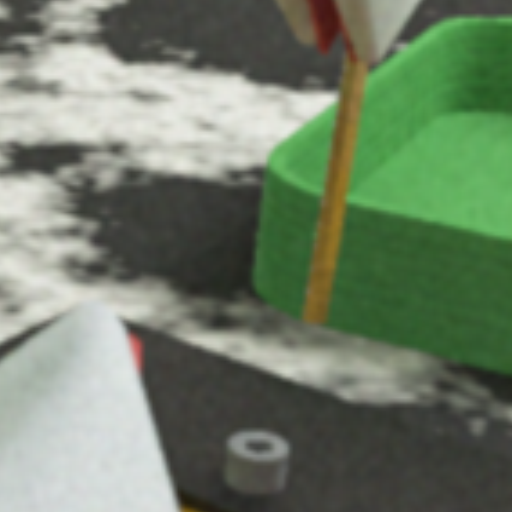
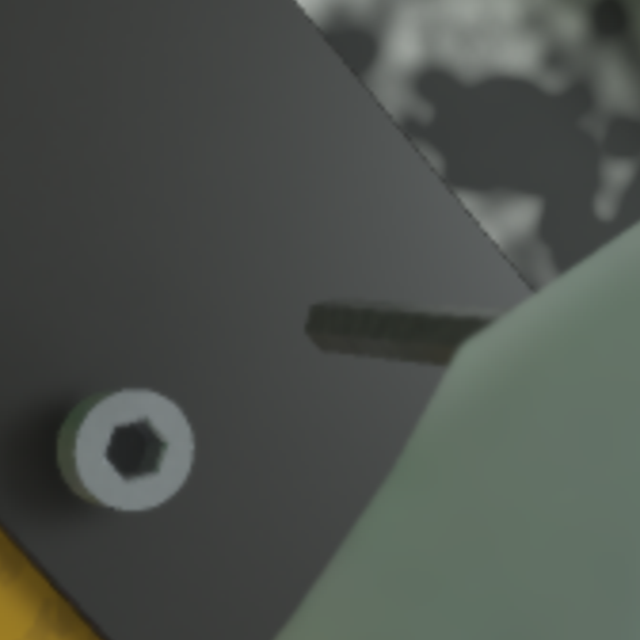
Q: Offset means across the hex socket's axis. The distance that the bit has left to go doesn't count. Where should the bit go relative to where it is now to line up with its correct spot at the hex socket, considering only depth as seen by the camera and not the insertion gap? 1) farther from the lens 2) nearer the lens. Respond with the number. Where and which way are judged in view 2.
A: 2
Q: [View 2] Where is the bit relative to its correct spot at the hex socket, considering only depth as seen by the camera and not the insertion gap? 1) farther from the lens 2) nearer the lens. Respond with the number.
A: 1
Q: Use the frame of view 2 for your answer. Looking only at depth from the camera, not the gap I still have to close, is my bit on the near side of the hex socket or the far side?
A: It's on the far side.
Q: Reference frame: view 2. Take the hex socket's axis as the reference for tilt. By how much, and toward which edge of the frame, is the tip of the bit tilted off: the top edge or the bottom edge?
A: 3° toward the top edge
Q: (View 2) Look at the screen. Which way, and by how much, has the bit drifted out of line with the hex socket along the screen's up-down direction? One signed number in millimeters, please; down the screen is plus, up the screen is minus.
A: -8.3 mm
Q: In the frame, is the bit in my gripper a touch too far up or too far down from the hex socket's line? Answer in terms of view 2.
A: up
